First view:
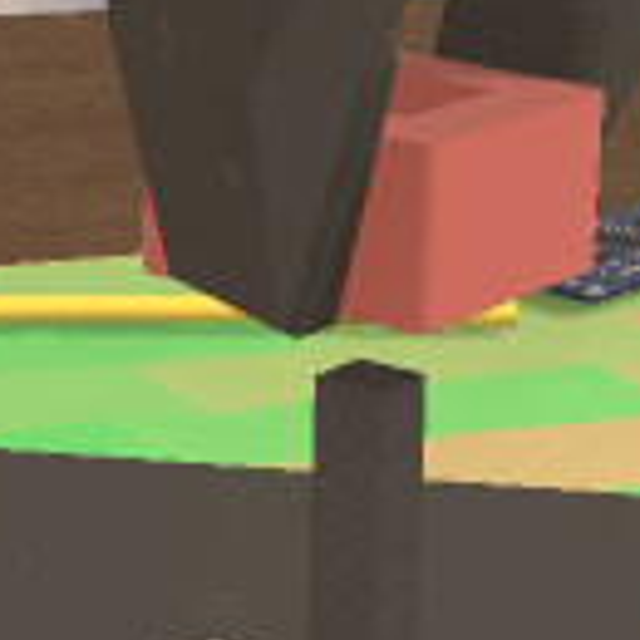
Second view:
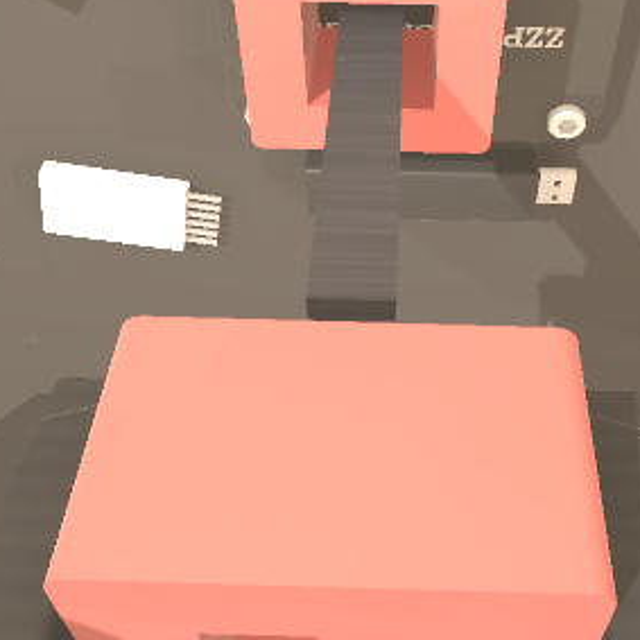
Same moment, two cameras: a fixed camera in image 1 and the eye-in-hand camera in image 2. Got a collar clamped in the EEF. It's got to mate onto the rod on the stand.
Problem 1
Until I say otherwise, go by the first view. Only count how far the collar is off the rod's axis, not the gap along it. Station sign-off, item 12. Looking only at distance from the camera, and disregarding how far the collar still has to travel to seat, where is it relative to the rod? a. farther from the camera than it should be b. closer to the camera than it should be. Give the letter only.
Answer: b
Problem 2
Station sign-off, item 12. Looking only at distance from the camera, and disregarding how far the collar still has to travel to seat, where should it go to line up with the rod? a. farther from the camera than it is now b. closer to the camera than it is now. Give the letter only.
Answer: a
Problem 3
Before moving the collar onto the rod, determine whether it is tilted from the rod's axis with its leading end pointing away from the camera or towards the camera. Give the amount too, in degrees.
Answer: 0 degrees
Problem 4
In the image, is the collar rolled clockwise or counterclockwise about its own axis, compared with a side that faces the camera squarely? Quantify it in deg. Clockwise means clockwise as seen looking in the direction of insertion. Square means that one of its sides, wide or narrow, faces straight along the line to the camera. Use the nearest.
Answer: clockwise, 32 degrees
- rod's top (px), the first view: (370,374)
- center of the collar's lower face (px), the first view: (371,270)
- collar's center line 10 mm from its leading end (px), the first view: (375,169)
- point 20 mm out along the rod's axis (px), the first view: (377,175)
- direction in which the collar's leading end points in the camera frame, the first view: [-0.07, 0.89, 0.44]
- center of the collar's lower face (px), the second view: (353,435)
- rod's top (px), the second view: (351,326)
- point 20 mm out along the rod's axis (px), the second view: (336,551)
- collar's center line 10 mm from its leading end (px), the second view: (345,560)
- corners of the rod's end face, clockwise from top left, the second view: (305,298), (396,301), (395,352), (310,350)
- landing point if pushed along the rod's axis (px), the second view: (360,325)
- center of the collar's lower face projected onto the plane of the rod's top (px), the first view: (368,376)
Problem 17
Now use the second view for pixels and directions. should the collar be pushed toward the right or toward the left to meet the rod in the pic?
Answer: toward the left
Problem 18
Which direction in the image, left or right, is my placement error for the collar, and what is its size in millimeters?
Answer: Right, 0.8 mm
